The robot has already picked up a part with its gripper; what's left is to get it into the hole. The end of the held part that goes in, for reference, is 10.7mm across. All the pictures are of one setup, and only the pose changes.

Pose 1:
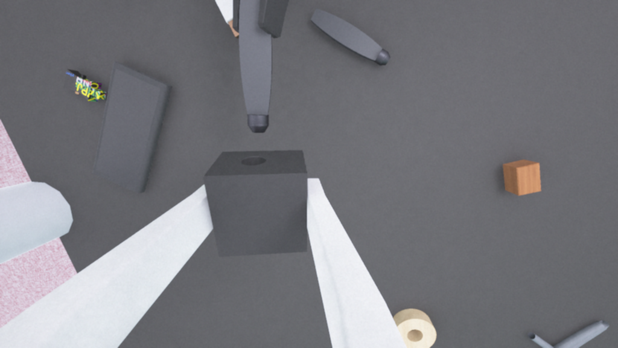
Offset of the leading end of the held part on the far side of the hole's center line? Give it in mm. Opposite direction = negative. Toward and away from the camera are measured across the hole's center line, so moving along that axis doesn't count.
+9
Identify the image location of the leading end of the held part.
[258, 132]
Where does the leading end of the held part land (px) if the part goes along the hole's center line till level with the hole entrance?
[260, 153]

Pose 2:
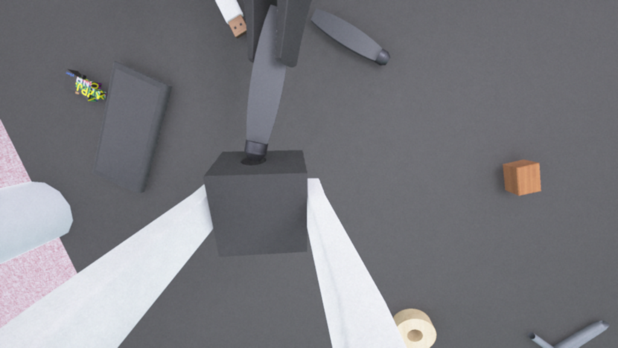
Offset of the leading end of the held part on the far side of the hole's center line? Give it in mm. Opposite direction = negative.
-2
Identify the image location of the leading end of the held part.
[254, 159]
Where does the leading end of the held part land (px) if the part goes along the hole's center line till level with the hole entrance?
[254, 161]

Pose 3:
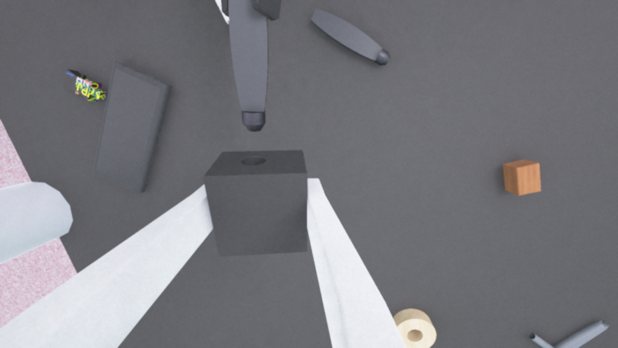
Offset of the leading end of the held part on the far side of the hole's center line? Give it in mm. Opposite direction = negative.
0
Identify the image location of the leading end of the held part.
[254, 129]
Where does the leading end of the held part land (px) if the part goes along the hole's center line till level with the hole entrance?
[257, 160]

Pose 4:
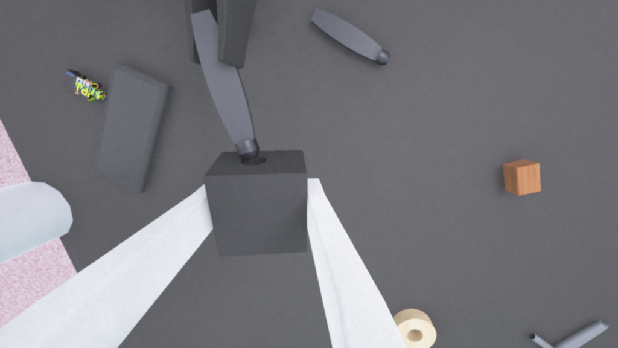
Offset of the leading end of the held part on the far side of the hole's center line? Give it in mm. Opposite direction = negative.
-1
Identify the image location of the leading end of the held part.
[251, 159]
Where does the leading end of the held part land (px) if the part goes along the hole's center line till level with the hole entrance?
[251, 161]

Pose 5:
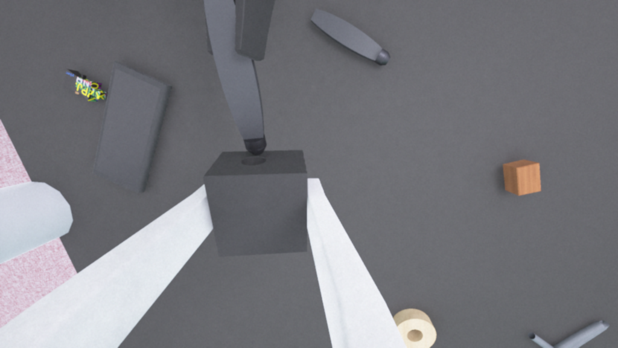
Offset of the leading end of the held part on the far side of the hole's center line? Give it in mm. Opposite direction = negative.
+6
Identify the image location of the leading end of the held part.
[257, 151]
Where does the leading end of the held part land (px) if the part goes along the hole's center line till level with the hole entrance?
[258, 156]

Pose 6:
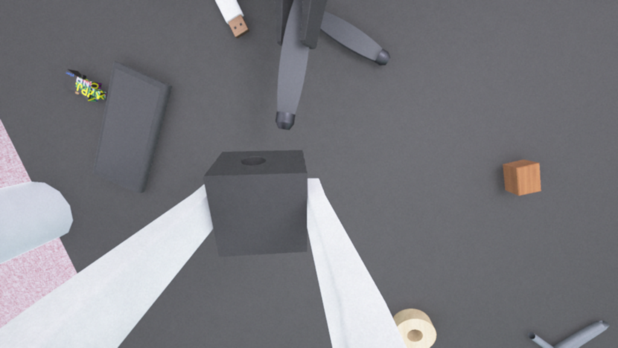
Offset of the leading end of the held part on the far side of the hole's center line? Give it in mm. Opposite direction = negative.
+20
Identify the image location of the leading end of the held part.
[283, 129]
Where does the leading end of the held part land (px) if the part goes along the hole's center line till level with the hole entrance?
[284, 146]

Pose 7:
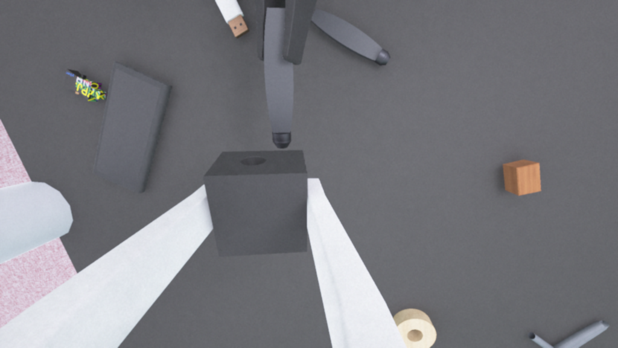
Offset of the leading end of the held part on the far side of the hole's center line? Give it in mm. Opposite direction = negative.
+20
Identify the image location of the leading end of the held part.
[282, 146]
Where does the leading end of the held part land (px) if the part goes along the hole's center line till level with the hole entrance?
[282, 147]

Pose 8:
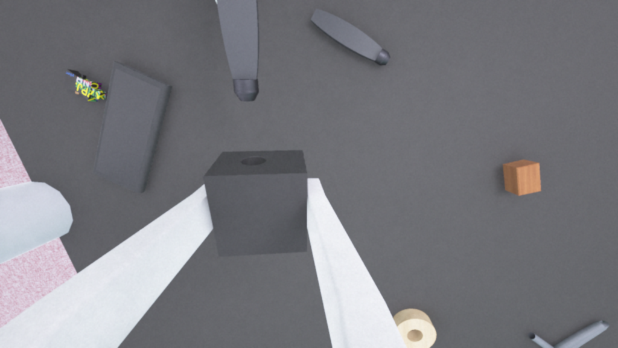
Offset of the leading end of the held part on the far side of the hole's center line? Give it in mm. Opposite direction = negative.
0
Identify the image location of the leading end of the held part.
[247, 100]
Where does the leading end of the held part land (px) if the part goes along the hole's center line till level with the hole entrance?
[253, 160]
